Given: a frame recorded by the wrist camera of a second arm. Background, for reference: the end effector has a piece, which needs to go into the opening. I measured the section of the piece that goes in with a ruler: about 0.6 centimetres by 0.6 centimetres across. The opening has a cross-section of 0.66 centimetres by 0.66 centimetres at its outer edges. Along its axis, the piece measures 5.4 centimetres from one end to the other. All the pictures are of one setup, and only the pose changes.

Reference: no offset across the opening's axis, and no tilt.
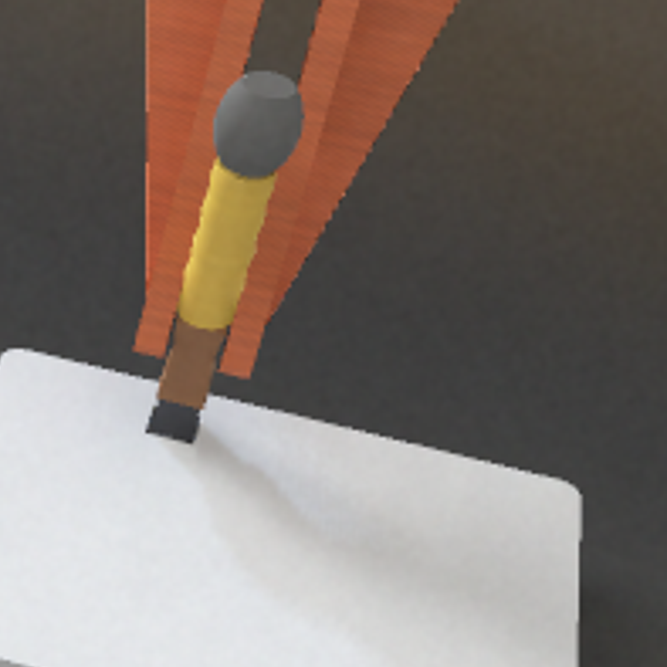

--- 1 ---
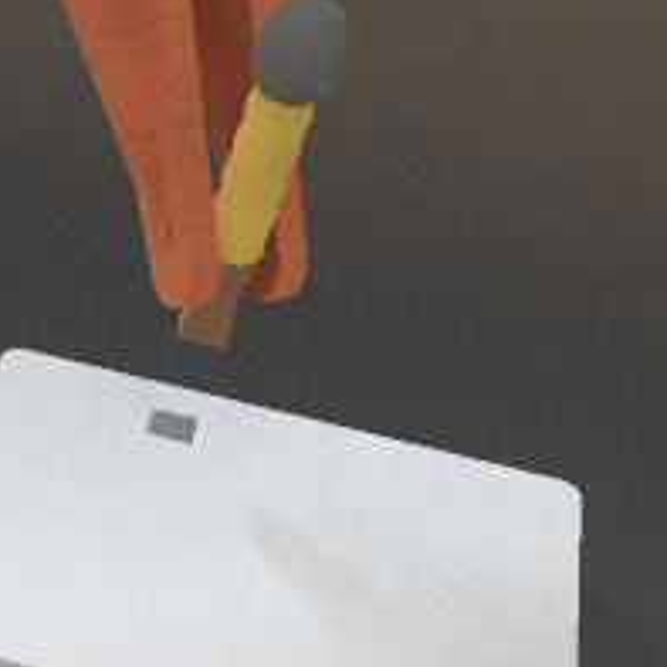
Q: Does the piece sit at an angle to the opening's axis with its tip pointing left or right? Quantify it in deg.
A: Left, 3°
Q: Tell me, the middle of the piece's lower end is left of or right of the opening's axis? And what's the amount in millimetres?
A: Left, 0.1 mm

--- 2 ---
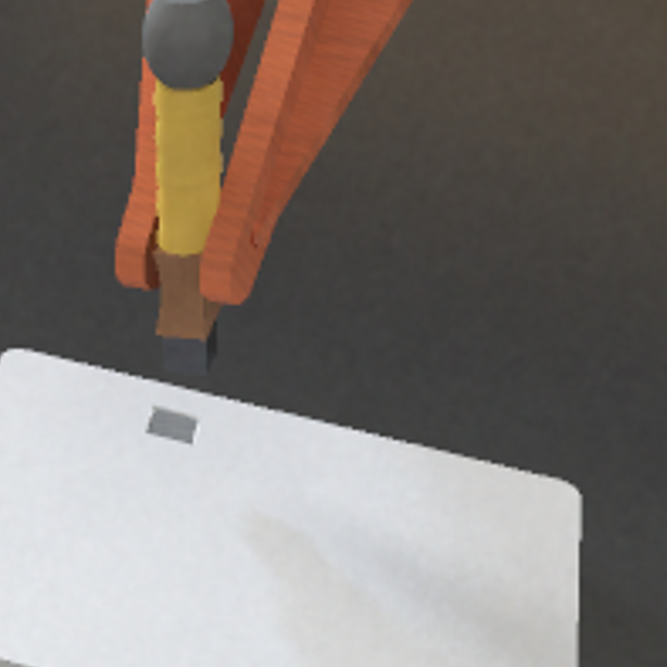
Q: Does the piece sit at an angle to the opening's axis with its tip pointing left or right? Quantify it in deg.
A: Right, 13°
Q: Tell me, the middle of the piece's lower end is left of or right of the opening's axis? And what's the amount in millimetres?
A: Left, 0.1 mm

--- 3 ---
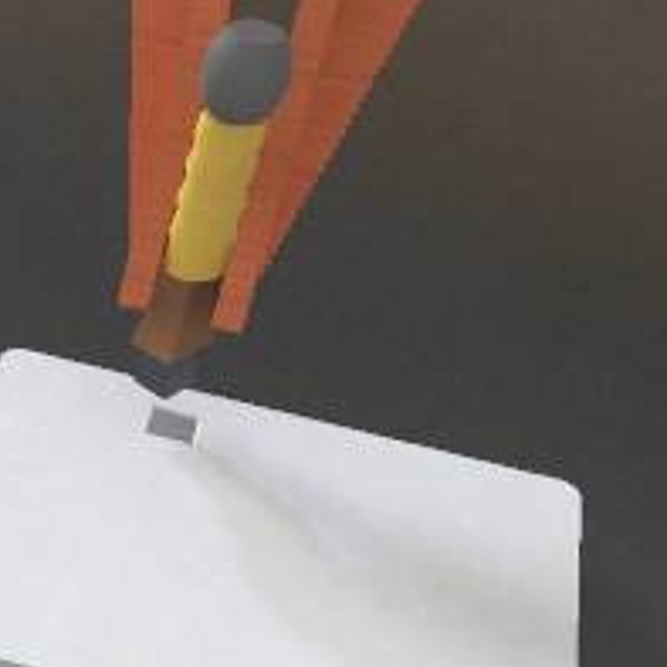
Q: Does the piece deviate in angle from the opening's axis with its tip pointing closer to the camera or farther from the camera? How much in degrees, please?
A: Closer, 1°
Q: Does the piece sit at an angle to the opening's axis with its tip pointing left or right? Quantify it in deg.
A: 0°
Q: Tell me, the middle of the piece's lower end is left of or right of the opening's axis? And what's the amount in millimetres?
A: Left, 3.2 mm

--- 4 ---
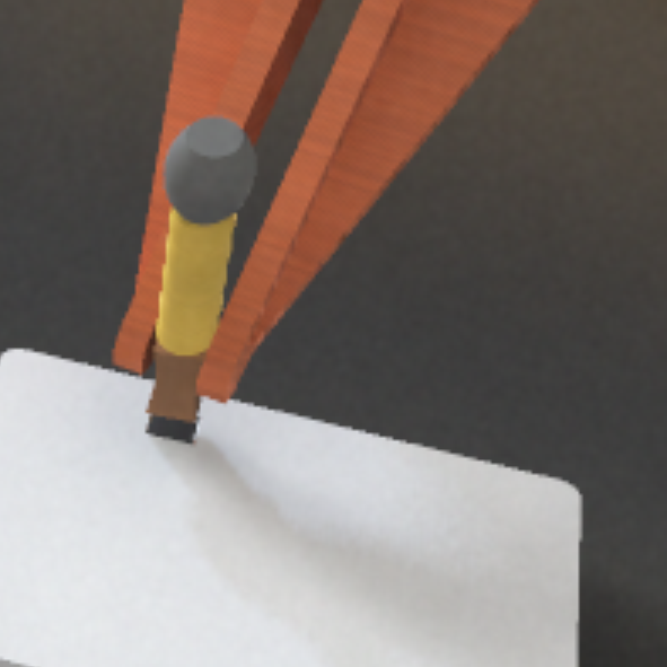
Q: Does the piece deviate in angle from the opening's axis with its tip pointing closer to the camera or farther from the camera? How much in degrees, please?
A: Farther, 14°
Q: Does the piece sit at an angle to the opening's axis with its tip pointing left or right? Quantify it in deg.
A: Right, 5°
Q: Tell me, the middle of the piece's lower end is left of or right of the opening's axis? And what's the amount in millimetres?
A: Left, 0.1 mm

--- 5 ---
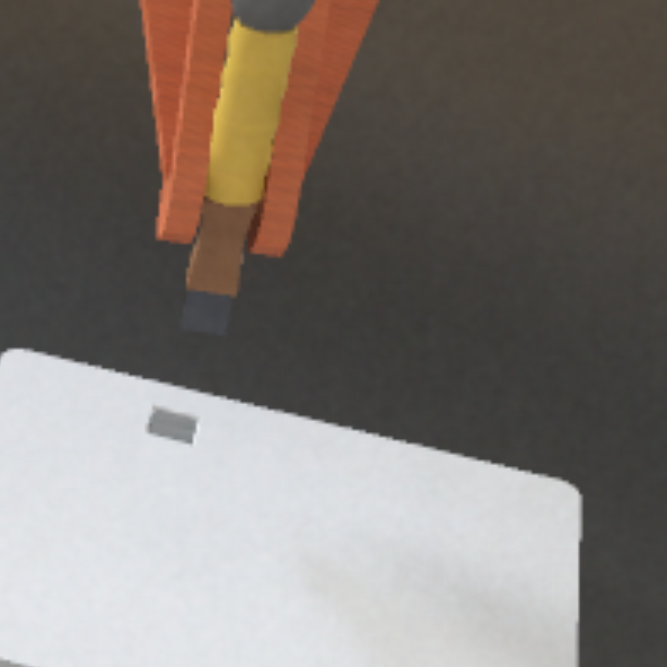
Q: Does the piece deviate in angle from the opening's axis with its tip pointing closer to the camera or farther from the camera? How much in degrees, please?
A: Closer, 5°
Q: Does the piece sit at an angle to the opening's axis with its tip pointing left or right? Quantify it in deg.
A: Right, 3°
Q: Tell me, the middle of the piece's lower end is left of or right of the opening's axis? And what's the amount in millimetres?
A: Right, 0.2 mm

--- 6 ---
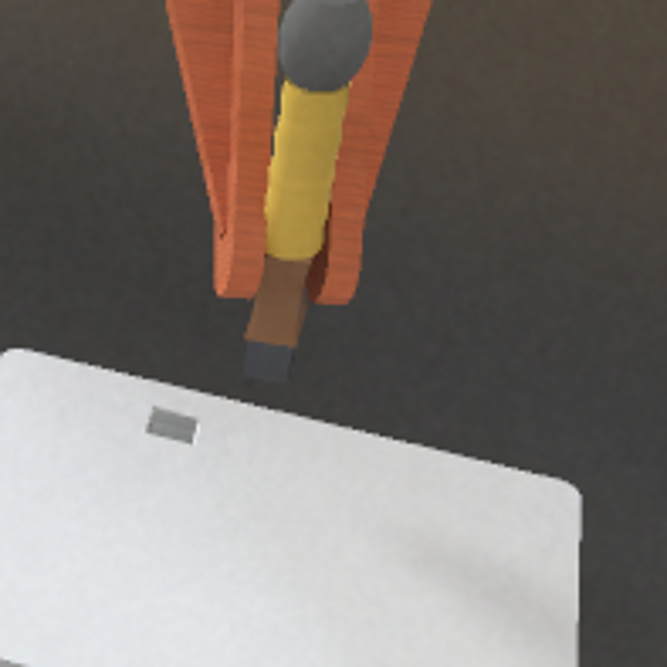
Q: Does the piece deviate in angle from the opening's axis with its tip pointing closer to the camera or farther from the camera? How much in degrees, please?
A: Closer, 1°
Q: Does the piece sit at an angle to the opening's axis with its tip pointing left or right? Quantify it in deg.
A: Right, 6°
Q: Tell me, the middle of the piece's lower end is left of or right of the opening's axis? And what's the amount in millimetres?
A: Right, 10.4 mm

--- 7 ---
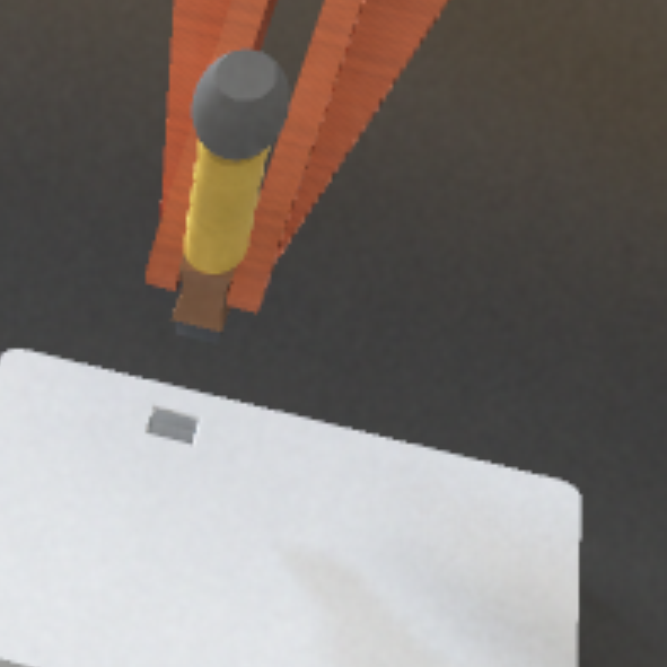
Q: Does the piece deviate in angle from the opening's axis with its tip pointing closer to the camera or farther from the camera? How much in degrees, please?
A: Farther, 26°
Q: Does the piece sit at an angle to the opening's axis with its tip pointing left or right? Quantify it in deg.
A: Right, 3°
